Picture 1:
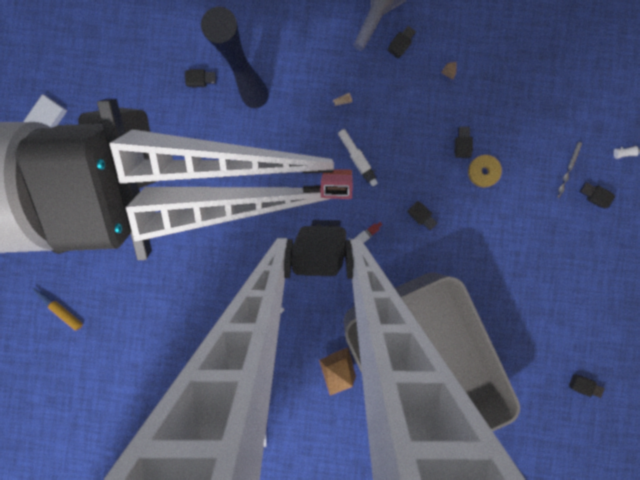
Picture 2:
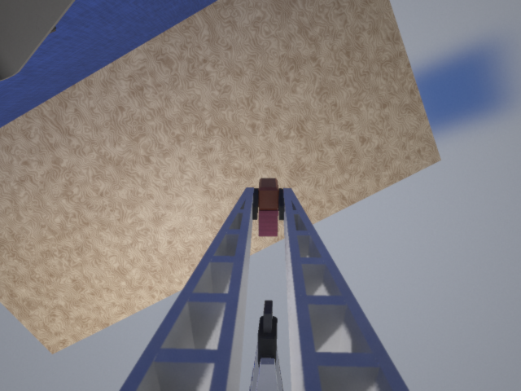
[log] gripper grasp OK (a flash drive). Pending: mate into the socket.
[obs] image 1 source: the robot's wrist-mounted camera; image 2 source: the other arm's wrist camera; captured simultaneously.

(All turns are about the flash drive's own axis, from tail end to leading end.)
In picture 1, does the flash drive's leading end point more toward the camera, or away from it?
away
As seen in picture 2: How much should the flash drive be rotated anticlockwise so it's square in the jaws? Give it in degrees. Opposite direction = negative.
3.5
